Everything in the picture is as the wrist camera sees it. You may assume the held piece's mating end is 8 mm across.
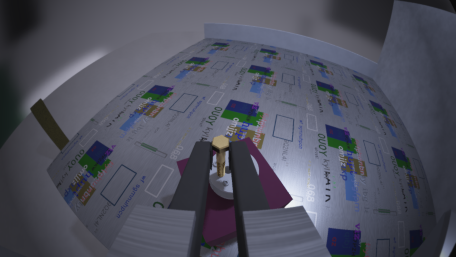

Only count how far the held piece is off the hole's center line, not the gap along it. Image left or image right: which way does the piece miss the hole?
Image left

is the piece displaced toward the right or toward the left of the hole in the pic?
toward the left

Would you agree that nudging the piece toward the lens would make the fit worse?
Yes
